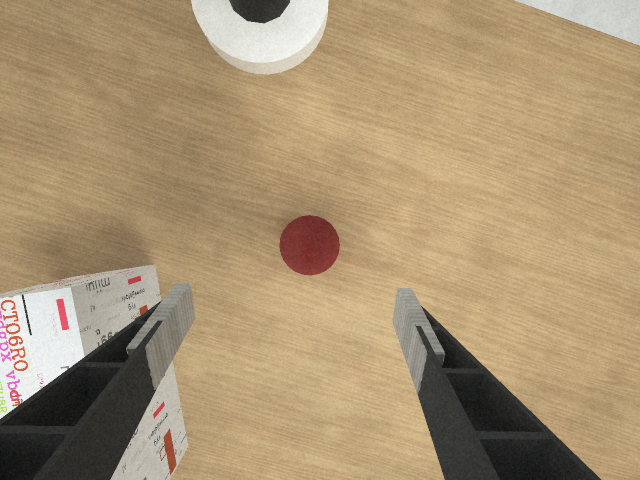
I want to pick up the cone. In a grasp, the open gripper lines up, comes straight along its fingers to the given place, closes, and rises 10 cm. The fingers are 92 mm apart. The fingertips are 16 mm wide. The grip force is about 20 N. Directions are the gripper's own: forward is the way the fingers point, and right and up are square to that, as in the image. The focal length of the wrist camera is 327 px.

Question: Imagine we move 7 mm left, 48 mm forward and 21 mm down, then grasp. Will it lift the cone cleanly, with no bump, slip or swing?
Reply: No

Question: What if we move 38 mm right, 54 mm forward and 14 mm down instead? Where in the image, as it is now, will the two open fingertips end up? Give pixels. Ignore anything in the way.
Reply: [287, 272] and [432, 276]

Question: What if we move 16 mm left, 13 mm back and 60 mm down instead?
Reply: [166, 419] and [354, 422]

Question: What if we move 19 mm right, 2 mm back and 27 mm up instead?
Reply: [229, 251] and [447, 256]

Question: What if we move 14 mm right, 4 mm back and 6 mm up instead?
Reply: [221, 294] and [429, 298]
